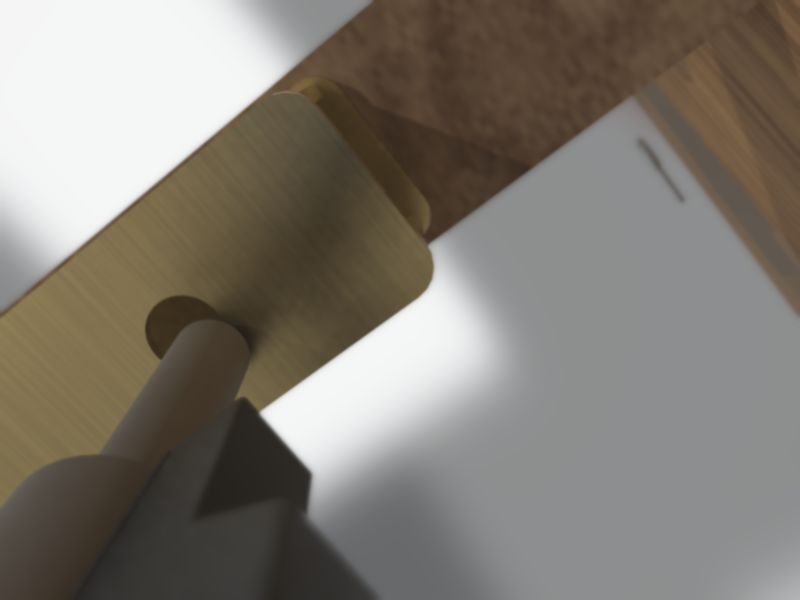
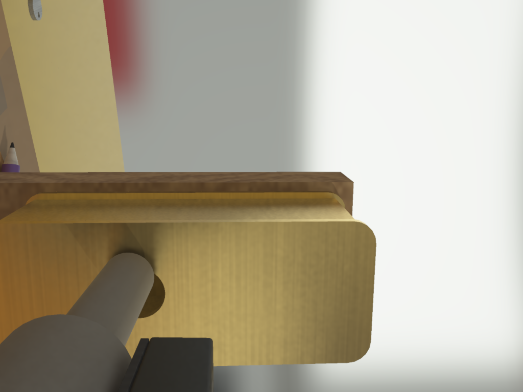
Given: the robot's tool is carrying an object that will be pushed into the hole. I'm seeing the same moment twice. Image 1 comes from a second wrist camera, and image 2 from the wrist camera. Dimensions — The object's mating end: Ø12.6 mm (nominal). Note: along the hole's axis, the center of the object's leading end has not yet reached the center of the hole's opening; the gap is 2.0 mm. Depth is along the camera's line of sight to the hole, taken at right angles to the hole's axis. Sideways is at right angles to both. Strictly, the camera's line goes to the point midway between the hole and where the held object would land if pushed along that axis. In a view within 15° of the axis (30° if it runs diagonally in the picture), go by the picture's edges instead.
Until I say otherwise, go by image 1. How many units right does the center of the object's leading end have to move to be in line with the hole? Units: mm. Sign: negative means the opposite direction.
-4.7
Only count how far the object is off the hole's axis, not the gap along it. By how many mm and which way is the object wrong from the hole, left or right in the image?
4.7 mm right
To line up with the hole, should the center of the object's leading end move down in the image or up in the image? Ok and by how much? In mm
3.0 mm up
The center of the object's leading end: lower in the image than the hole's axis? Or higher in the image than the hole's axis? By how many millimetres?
3.0 mm lower
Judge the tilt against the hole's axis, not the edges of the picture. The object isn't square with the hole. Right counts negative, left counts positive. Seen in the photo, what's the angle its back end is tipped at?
-2°
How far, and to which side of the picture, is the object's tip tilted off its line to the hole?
2° to the left
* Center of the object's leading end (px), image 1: [211, 355]
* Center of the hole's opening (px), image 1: [185, 333]
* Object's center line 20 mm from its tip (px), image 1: [180, 413]
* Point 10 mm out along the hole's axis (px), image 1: [167, 357]
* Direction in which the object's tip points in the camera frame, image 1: [-0.01, -0.34, 0.94]
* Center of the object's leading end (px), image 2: [128, 277]
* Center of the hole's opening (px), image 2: [138, 293]
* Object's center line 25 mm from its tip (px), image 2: [103, 317]
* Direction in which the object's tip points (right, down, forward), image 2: [-0.04, -0.18, 0.98]
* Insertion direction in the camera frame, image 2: [-0.06, -0.21, 0.98]
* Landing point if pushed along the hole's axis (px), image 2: [130, 274]
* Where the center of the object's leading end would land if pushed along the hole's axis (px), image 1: [214, 350]
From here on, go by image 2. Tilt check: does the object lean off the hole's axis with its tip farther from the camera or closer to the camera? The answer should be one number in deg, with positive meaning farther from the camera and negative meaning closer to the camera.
1
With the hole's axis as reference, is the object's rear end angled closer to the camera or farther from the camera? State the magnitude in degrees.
1° closer
